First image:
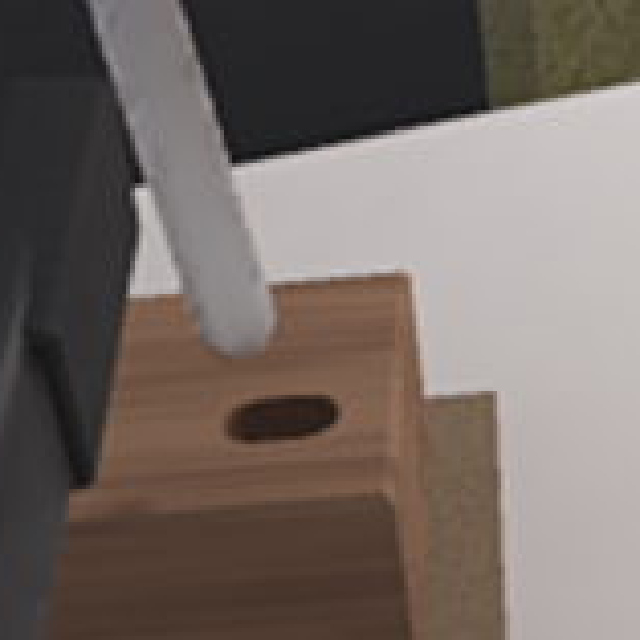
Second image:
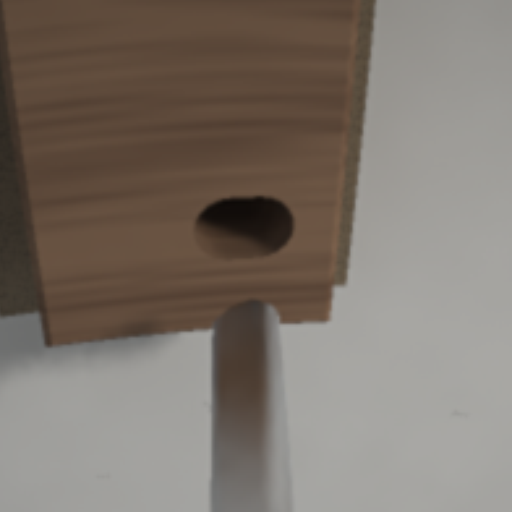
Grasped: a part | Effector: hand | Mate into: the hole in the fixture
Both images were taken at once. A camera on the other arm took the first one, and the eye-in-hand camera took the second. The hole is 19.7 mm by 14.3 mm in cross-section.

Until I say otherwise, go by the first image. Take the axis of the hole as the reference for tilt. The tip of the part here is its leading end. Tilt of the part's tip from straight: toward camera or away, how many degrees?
Toward, 2°
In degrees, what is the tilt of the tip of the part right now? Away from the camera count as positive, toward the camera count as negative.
-2°
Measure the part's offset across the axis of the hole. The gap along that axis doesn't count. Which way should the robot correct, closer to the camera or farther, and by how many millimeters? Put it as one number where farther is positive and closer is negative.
+7.7 mm
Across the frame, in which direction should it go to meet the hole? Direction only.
right
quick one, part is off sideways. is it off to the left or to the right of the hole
to the left
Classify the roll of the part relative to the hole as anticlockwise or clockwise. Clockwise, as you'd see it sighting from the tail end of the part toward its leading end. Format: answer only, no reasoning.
Anticlockwise
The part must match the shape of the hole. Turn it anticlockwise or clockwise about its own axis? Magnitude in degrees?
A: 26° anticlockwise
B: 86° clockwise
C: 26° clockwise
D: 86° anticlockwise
C
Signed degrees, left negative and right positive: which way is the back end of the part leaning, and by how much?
-8°
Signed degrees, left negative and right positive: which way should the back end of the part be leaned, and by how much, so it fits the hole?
+8°
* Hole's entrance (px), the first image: (281, 418)
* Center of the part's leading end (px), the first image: (245, 350)
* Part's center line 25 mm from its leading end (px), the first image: (199, 206)
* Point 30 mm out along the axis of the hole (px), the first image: (256, 251)
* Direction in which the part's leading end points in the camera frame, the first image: [0.24, 0.93, 0.29]
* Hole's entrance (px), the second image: (244, 228)
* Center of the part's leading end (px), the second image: (244, 311)
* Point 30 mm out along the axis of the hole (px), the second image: (273, 312)
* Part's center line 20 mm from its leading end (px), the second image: (247, 377)
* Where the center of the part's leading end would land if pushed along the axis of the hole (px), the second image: (230, 264)
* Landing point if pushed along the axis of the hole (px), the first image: (260, 447)
